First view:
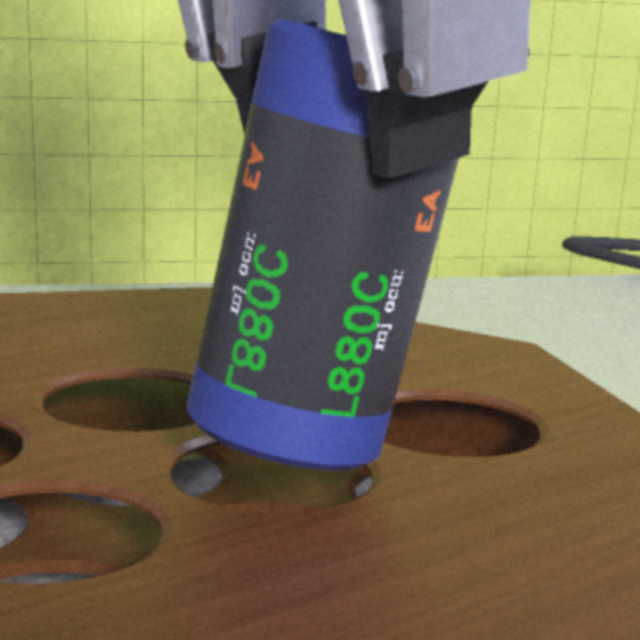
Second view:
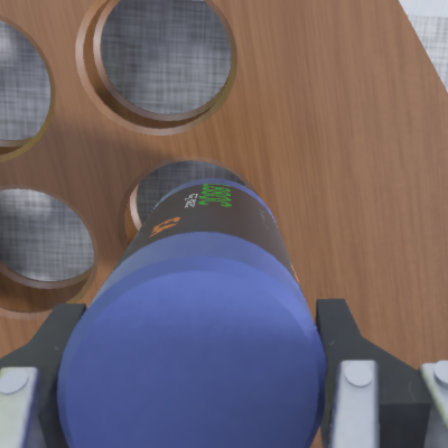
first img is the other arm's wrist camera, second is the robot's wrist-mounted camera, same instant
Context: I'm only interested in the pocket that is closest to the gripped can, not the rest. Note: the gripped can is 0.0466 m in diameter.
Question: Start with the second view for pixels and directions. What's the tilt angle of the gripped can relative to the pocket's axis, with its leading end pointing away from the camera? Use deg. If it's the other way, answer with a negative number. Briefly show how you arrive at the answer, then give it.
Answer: Leading end at x=211, y=245
50 mm back along its center line: x=204, y=303
If it were straight, that would be at x=198, y=341
The difference has a component of 36.3 px nearer to the camera
At about 3.59 px/mm, that's 36.3 / 3.59 = 10.1 mm
Its rear end leans asin(10.1 / 50) = 12° that way, so its leading end points further from the camera
So: 12
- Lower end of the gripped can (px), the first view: x=282, y=435
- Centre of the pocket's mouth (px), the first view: x=271, y=467
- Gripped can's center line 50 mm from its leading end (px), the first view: x=333, y=225
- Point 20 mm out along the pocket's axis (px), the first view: x=274, y=389
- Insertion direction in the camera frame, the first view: [-0.05, 0.92, 0.40]
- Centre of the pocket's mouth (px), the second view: x=192, y=226
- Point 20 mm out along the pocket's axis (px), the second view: x=186, y=253
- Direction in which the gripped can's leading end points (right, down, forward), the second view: [-0.09, -0.03, 1.00]
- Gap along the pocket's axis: 11.1 mm
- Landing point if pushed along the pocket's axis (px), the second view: x=213, y=230
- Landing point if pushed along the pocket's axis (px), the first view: x=280, y=479

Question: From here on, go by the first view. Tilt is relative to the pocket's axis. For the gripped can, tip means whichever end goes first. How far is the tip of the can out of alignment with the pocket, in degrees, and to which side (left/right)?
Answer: 11 degrees, left

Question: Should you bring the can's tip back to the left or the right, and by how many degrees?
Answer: The right, 11°

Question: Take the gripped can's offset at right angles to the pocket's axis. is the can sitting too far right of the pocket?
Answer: yes

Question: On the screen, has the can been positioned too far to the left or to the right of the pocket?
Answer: It has been positioned too far to the right.
